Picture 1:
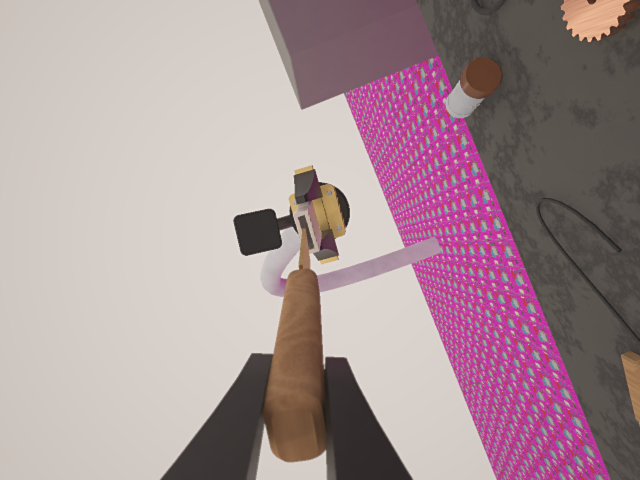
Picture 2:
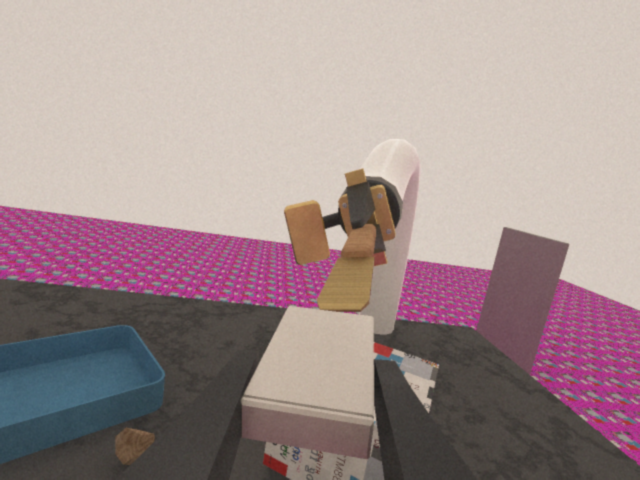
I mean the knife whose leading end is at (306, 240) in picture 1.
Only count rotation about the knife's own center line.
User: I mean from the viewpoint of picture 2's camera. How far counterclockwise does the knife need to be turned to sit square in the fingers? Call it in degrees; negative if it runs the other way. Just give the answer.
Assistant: 12
